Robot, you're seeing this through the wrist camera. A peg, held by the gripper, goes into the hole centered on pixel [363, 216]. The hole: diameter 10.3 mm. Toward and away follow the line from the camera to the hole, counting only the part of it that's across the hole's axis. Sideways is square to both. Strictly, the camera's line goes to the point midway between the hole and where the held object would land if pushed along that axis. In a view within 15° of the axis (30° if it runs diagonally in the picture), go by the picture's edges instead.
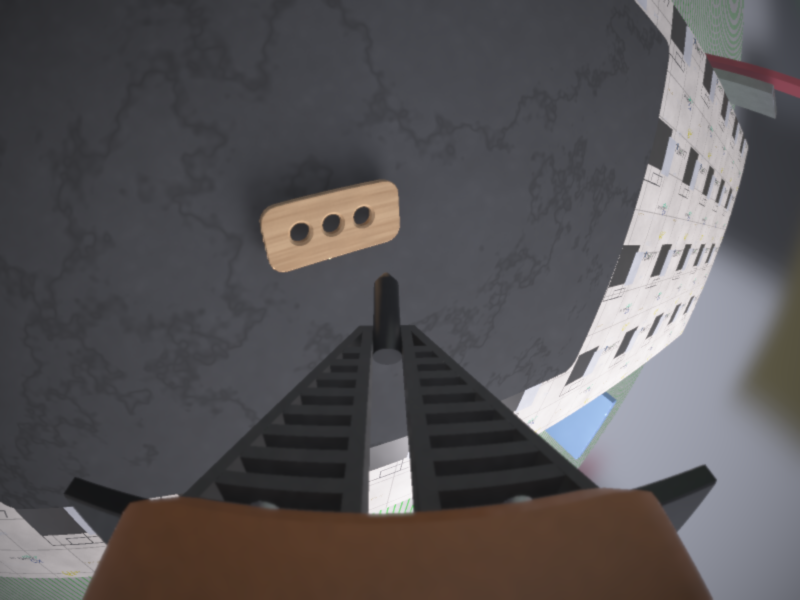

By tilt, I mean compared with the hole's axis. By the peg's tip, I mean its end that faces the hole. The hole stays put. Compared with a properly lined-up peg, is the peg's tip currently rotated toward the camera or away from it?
The tip is rotated 8.4° away from the camera.
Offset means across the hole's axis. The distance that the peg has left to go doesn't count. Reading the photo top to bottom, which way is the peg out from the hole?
Toward the bottom
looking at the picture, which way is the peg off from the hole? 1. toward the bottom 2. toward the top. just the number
1
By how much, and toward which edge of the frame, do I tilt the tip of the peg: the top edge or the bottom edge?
30.0° toward the bottom edge
